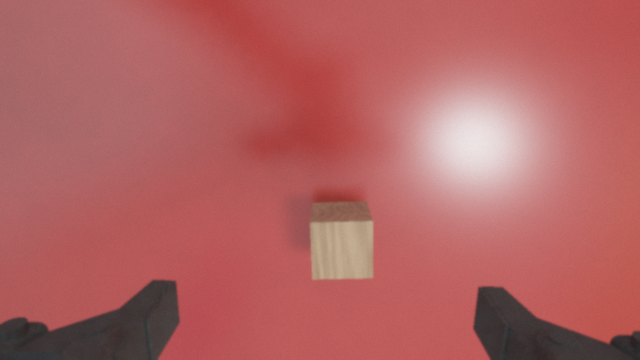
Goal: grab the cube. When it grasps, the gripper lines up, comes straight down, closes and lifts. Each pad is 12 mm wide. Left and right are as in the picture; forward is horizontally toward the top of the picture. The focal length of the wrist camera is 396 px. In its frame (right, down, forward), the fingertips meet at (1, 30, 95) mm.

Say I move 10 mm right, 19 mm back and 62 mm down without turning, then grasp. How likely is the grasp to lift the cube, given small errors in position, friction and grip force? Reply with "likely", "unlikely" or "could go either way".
unlikely

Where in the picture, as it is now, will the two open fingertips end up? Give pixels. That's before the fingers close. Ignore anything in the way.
(263, 259) and (440, 262)

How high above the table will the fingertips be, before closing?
33 mm

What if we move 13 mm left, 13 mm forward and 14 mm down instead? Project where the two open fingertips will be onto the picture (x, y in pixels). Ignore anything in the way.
(145, 227) and (412, 232)

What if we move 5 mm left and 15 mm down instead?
(179, 272) and (436, 277)
